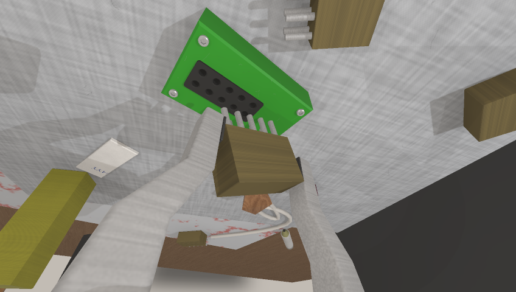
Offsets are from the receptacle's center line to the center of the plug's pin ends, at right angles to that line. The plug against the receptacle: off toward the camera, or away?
away
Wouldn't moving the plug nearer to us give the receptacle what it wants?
Yes
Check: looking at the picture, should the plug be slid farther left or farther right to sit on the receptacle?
Farther left
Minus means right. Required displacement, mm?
12.3 mm
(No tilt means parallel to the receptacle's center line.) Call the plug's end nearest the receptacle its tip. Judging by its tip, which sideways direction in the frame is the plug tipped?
Left
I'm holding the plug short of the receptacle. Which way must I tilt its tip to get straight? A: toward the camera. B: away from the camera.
B
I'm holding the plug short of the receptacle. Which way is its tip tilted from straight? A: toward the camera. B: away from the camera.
A
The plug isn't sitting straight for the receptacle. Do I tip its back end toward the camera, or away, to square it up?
Toward
